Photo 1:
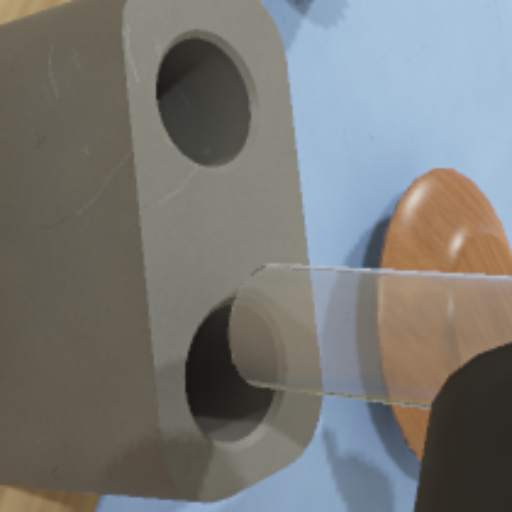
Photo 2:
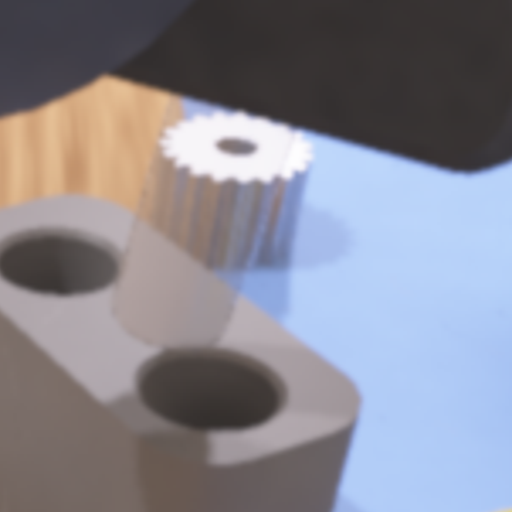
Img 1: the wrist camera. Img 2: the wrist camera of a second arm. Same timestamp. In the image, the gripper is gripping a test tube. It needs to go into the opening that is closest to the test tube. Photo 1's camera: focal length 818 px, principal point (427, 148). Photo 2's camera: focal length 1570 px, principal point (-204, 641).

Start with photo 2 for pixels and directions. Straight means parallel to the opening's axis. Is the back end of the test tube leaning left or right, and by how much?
Right, 7.6°
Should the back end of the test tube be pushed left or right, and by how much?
Left, 7.6°
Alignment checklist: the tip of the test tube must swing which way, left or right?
right
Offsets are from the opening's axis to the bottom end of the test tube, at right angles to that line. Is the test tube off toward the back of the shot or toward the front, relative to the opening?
Toward the back
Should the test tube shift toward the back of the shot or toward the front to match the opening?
Toward the front
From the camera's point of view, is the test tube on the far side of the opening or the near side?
The far side
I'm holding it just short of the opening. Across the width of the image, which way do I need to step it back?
To the right.
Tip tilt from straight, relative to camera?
3.1° away from the camera.
